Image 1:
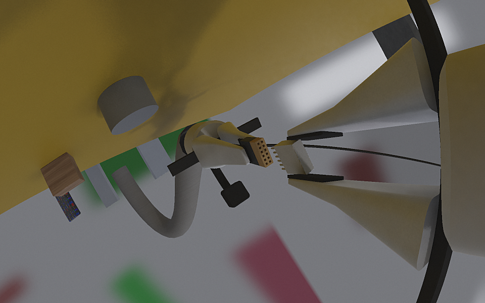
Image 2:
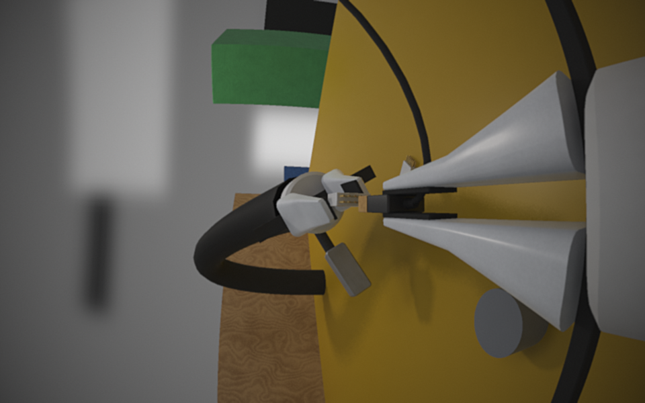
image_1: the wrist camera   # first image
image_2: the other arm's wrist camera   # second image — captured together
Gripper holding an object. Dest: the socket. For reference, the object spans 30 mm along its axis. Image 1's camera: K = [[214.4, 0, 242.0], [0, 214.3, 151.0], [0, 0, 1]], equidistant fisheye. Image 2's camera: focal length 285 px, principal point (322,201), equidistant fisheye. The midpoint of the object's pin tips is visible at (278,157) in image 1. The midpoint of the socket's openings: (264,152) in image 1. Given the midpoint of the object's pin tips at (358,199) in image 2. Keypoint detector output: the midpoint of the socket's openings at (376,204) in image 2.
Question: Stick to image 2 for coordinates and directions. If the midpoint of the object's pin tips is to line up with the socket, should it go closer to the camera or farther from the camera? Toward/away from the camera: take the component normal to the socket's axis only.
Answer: Farther

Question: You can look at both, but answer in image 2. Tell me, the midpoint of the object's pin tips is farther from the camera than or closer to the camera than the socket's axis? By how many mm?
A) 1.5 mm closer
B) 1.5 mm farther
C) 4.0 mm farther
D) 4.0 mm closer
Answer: D

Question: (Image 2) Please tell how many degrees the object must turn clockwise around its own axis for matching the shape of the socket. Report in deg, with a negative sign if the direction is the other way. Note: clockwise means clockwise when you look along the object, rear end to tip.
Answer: 2

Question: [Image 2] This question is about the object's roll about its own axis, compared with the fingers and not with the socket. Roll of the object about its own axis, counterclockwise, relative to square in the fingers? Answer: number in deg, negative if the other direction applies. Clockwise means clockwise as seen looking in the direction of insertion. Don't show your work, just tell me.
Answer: 30

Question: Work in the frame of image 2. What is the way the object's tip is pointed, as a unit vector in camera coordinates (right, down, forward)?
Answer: [0.22, -0.02, -0.97]

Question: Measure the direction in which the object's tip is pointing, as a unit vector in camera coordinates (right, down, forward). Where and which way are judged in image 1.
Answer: [-0.36, 0.03, 0.93]

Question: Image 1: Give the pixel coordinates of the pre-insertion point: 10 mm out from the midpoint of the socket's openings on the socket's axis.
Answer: (271,154)

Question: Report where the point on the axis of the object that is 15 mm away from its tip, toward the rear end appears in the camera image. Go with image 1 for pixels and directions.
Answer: (290,157)

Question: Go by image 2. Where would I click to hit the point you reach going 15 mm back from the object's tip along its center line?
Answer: (350,200)

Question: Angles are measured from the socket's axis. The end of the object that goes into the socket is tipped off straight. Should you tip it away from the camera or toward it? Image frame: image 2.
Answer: away

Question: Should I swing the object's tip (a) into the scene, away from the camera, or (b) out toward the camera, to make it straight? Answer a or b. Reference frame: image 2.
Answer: a

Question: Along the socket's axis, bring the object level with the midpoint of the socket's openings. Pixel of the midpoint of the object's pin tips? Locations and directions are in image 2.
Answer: (370,198)

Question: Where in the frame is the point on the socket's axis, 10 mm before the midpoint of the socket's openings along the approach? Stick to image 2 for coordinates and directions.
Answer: (367,204)

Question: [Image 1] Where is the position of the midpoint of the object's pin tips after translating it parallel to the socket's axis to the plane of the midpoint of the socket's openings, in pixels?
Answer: (269,155)

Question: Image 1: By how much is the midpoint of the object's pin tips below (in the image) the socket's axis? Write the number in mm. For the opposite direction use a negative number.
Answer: 1.4
